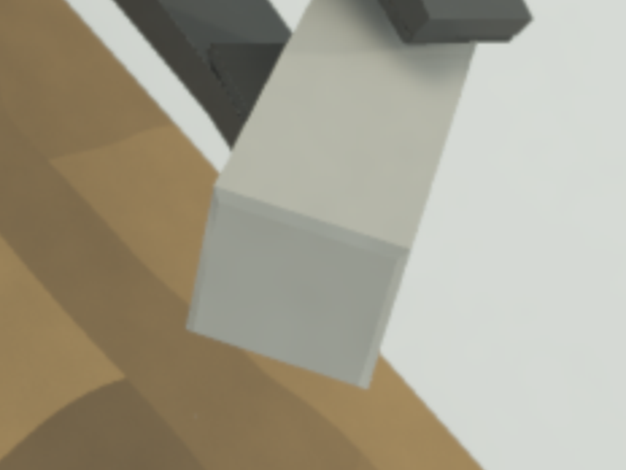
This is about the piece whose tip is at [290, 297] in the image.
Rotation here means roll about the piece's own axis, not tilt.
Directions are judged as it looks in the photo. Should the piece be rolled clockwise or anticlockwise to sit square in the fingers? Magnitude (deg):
24.0 degrees clockwise
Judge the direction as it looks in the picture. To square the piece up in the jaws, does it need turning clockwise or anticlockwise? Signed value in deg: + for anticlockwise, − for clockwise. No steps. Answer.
-24.0
